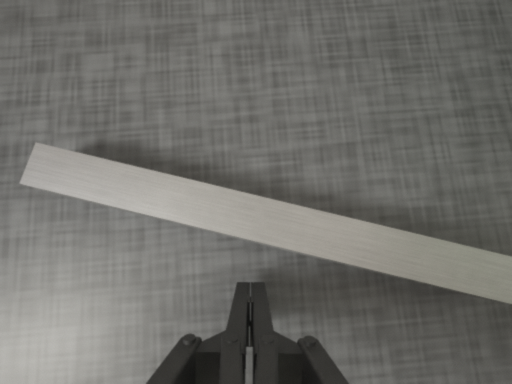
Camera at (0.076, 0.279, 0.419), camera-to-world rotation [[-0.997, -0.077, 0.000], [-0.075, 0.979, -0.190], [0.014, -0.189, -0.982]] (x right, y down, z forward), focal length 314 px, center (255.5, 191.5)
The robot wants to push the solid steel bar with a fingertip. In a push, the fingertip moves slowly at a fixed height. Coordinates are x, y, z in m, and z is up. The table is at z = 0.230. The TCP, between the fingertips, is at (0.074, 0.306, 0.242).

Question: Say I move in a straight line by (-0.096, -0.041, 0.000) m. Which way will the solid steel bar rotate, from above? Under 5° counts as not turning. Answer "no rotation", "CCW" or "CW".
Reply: CCW
